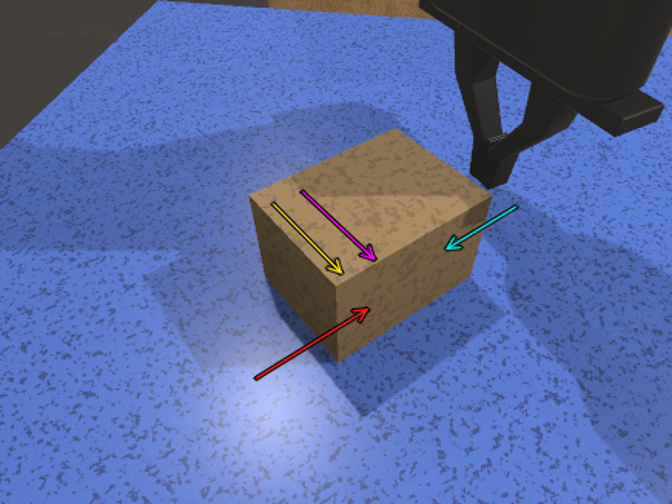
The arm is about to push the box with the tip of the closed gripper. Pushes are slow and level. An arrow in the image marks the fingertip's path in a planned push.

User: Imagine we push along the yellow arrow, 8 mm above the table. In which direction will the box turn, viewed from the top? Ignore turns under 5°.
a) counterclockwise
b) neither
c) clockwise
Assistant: a
